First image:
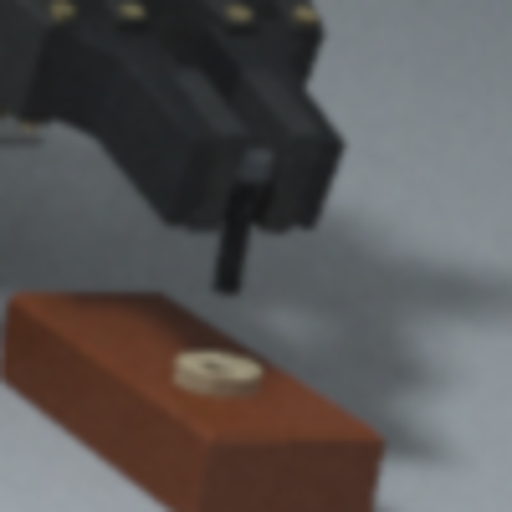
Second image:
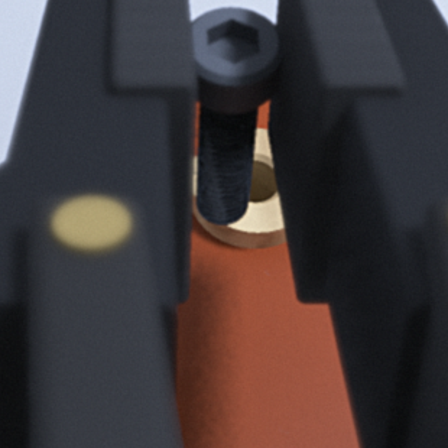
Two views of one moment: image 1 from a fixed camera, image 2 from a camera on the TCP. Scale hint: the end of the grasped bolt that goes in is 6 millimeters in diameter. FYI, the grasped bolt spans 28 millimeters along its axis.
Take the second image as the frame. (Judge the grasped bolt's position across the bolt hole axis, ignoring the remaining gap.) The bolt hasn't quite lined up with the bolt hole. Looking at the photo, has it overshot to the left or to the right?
It has overshot to the left.
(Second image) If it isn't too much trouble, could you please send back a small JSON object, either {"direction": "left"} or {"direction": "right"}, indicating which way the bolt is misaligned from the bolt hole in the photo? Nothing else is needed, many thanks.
{"direction": "left"}
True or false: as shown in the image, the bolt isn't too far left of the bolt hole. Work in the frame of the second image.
False
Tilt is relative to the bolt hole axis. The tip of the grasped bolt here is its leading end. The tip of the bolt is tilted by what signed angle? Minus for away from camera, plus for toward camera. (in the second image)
-2°
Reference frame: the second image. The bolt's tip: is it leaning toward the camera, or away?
away
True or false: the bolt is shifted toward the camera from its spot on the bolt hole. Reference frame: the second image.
True
